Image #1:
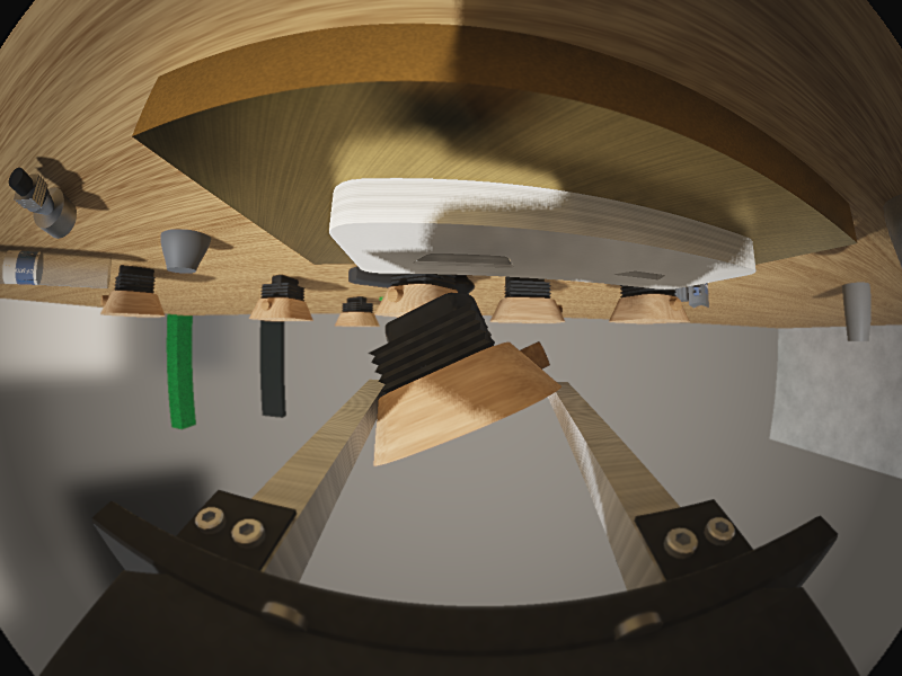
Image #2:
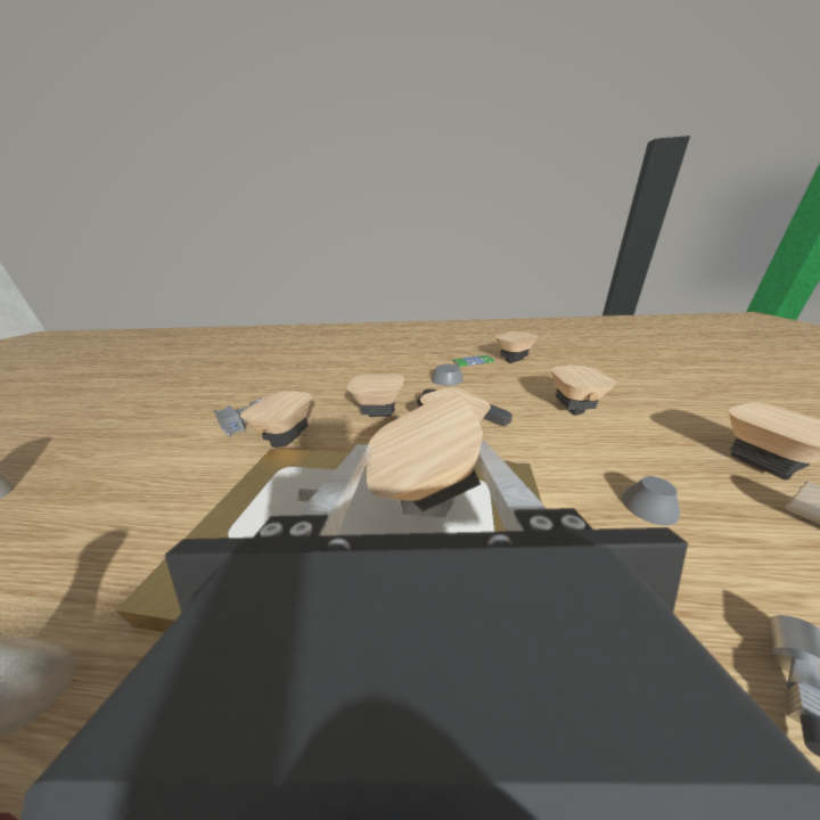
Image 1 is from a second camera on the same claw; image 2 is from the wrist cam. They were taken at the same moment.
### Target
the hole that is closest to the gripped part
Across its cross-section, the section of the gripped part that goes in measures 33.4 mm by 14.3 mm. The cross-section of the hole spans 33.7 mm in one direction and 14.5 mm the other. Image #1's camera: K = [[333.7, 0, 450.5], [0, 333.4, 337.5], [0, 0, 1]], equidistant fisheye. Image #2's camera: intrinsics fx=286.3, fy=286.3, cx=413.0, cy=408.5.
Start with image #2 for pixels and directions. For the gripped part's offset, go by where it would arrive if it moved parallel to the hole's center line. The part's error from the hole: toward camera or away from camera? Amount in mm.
Toward camera, 1.3 mm.
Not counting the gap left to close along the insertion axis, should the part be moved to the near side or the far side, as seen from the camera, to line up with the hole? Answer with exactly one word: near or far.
far
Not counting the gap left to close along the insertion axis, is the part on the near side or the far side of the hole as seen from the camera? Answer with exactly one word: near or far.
near
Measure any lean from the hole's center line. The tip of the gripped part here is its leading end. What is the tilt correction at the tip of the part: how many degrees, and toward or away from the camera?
12° toward the camera
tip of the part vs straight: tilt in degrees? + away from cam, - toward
+12°
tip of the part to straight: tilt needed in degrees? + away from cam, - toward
-12°
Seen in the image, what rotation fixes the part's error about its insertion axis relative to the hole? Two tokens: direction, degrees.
clockwise 16
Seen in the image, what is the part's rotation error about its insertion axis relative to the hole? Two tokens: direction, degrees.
anticlockwise 16
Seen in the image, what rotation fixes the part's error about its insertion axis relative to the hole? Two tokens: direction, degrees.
clockwise 16
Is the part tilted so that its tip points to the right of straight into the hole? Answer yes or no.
yes
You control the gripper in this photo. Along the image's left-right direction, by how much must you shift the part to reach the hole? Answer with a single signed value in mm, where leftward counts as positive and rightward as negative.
+13.9 mm
